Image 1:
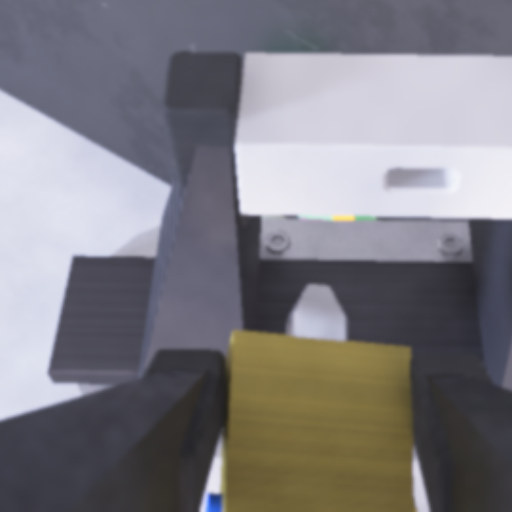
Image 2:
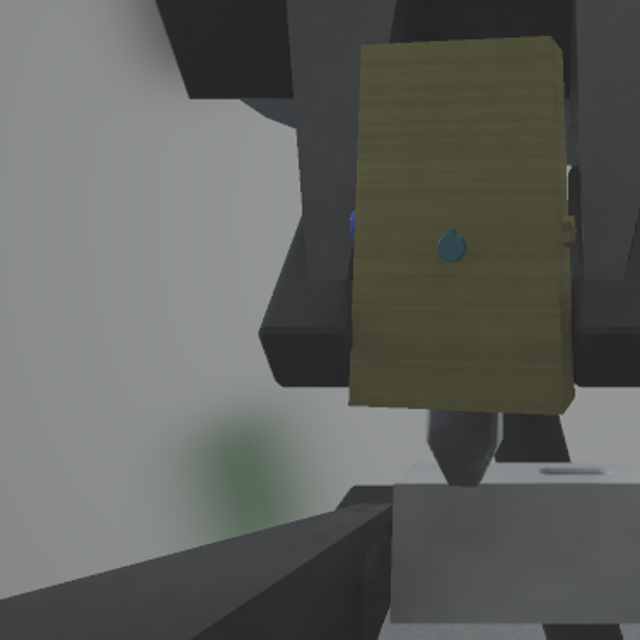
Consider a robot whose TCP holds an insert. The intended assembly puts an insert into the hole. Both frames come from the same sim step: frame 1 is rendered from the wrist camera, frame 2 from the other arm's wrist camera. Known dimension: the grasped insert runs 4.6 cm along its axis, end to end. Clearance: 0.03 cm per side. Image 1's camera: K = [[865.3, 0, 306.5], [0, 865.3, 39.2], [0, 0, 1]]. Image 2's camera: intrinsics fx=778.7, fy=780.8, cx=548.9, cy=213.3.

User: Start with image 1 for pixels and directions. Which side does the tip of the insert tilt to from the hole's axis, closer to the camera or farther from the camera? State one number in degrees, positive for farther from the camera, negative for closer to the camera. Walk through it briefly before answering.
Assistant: If it were straight, the insert would be seen about 57° from end-on
It's seen about 64° from end-on
Its rear end leans 64 - 57 = 7° farther from the camera, so its tip points closer to the camera
Answer: -7
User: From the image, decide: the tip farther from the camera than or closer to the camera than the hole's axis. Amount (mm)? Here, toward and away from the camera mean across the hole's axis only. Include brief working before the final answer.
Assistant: Image 1: tip at (318, 287), hole at (420, 180)
Image 2: tip at (464, 484), hole at (574, 471)
Let g be the gap along the axis, d the offset away from image 1's camera, and s the offset to the right in image 1
s ≈ -13.5 mm
In image 1 it looks 12.9 mm out along the axis: 0.77 g + 0.63 d + 0.05 s = 12.9
In image 2 it looks -1.4 mm out along the axis: 0.98 g - 0.18 d + 0.02 s = -1.4
Solving: g = 2.3 mm, d = 18.7 mm
Answer: farther, 18.7 mm
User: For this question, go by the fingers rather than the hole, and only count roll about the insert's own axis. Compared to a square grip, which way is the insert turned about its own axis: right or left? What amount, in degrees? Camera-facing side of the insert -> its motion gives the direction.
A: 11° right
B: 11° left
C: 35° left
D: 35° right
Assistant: A
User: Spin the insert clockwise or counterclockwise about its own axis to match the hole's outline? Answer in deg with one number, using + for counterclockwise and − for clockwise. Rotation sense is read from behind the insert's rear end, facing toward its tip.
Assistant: 11
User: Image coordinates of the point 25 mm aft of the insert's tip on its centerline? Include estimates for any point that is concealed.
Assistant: (315, 491)
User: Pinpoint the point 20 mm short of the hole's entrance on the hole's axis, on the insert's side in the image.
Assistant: (436, 331)
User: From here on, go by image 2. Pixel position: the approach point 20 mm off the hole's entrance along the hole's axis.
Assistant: (574, 315)
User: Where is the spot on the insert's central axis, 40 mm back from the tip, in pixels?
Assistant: (463, 103)
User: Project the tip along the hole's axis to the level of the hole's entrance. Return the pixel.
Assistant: (463, 506)
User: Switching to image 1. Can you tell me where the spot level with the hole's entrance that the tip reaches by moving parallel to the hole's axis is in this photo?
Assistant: (318, 272)
